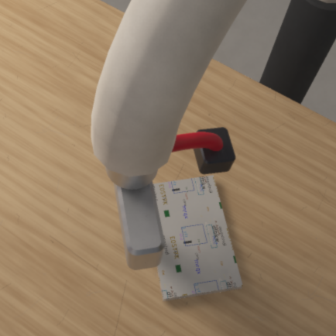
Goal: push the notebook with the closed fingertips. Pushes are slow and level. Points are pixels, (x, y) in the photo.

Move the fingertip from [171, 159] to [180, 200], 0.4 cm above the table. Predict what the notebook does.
It slides along with almost no turn.
